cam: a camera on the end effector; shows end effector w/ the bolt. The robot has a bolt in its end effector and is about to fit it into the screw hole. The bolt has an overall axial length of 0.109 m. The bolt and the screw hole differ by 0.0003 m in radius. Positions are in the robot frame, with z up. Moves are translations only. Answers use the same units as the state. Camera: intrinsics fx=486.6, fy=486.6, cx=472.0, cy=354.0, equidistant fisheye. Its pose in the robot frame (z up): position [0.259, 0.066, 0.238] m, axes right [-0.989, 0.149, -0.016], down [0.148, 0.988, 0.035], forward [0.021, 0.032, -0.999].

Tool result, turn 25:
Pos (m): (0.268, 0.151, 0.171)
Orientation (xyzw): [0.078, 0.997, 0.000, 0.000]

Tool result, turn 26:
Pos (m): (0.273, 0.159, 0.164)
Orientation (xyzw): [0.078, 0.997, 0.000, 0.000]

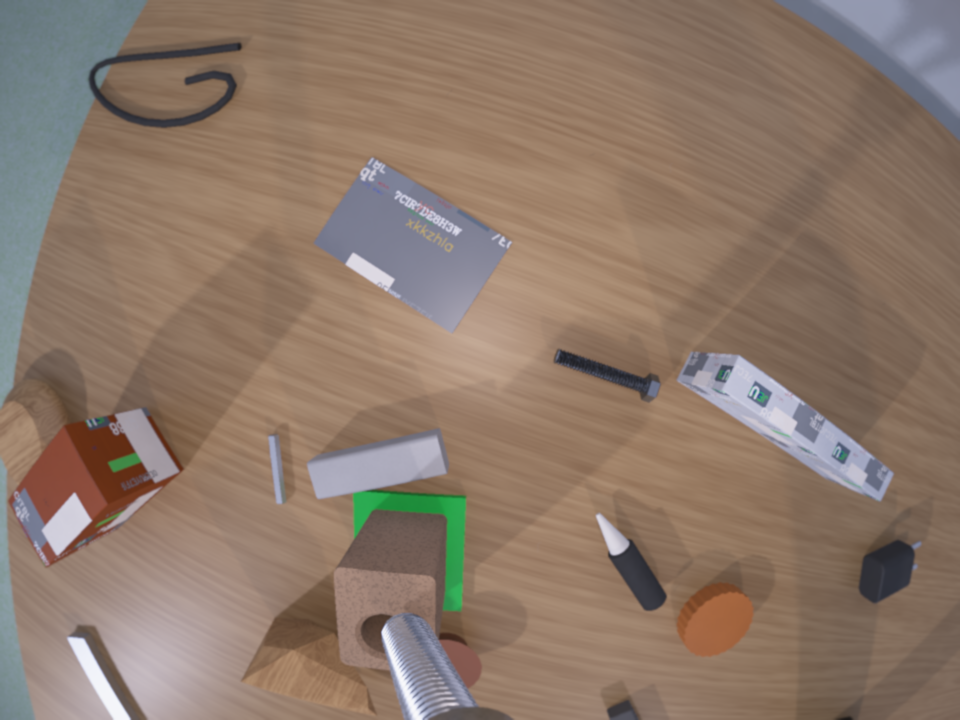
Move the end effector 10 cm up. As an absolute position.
(0.273, 0.159, 0.264)
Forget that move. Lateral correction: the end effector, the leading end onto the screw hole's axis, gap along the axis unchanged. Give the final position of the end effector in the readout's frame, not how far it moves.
(0.283, 0.162, 0.164)
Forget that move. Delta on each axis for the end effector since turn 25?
(0.005, 0.008, -0.007)
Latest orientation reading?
[0.078, 0.997, 0.000, 0.000]
